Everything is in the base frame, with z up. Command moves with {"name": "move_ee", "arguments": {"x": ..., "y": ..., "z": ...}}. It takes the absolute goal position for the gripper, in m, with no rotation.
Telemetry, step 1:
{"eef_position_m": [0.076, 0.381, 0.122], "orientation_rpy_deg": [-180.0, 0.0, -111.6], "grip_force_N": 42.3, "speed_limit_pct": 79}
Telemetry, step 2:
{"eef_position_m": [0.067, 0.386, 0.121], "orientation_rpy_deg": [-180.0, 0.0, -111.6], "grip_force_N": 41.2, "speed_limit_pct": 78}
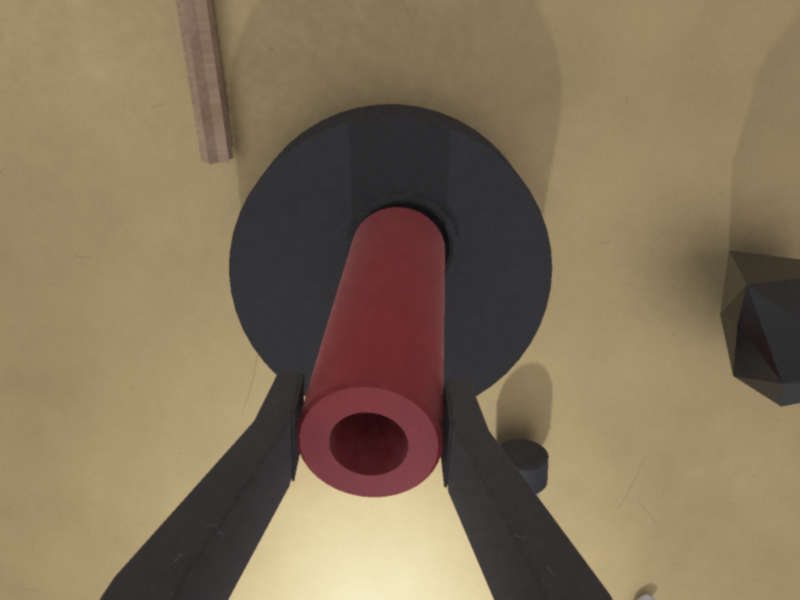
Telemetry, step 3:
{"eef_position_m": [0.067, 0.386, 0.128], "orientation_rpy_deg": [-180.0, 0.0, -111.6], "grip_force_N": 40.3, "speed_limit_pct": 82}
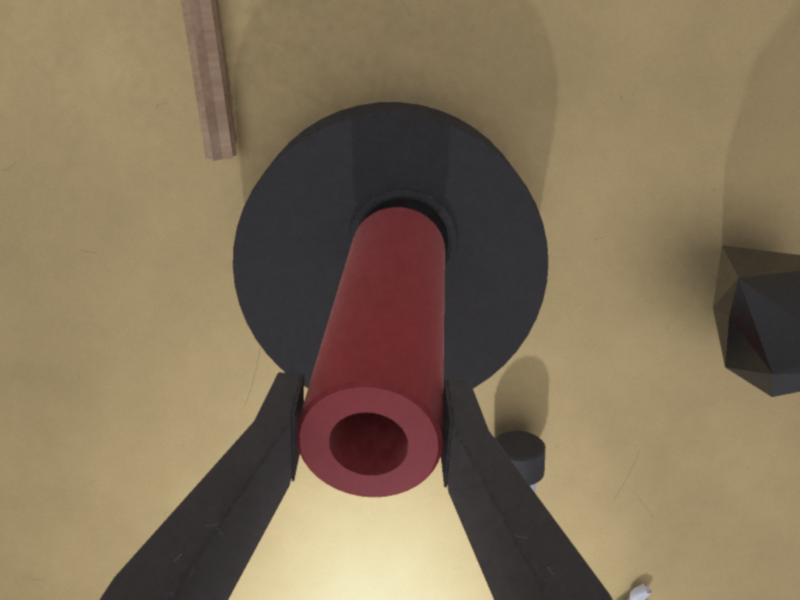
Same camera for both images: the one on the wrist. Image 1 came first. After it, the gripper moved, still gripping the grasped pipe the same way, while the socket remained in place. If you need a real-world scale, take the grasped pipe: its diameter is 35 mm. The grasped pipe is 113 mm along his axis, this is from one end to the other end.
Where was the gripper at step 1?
[0.076, 0.381, 0.122]

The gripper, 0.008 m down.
{"name": "move_ee", "arguments": {"x": 0.067, "y": 0.386, "z": 0.120}}

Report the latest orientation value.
[-180.0, 0.0, -111.6]
